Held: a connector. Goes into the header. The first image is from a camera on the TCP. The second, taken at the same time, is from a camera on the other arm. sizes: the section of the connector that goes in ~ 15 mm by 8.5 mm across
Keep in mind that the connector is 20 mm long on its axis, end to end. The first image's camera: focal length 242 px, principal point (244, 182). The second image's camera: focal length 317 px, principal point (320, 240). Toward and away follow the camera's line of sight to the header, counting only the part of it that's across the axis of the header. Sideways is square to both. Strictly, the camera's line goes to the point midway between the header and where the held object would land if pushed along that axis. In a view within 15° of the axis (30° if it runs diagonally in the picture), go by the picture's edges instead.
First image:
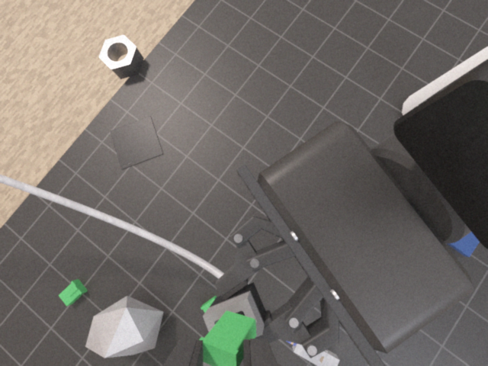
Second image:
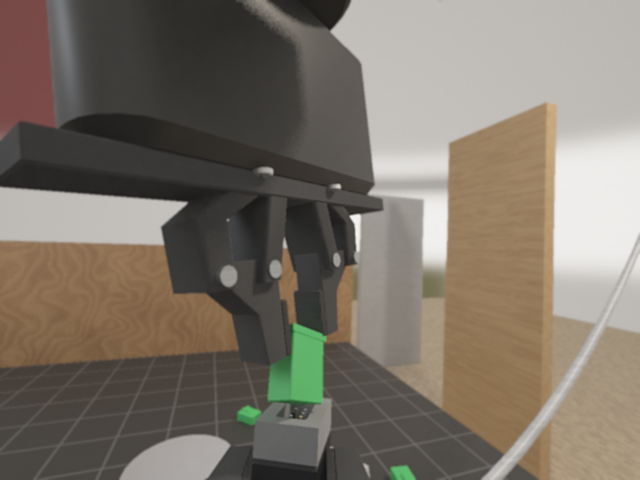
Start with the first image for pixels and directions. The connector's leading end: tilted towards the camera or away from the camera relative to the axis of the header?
Towards

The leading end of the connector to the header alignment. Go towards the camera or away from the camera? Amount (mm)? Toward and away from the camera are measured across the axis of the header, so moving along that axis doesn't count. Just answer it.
Away, 4.9 mm

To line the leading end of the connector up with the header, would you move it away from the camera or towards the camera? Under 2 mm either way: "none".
Away

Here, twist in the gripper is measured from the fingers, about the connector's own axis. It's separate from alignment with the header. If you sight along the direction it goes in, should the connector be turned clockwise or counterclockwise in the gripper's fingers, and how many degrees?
Clockwise, 3 degrees

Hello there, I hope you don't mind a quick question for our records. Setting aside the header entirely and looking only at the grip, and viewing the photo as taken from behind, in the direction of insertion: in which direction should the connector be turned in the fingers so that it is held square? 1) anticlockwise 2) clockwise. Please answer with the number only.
2

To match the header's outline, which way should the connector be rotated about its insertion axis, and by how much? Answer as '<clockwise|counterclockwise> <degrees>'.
counterclockwise 25

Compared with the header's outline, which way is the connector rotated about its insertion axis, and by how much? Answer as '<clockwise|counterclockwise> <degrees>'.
clockwise 25

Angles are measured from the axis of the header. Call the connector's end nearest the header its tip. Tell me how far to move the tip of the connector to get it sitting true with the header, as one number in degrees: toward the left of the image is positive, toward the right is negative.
10°

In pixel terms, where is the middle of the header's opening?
(231, 325)

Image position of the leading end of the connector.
(241, 322)

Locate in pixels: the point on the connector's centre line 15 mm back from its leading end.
(223, 348)

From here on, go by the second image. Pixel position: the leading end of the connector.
(295, 402)

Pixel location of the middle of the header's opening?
(297, 408)

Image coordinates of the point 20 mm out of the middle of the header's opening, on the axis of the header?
(300, 338)

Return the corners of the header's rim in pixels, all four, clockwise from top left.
(289, 399), (316, 401), (306, 420), (274, 416)

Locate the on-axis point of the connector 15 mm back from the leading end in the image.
(298, 347)

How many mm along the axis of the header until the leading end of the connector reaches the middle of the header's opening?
3.5 mm

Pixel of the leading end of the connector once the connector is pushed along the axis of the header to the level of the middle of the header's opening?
(295, 416)

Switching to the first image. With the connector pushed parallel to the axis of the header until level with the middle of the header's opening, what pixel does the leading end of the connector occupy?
(242, 318)
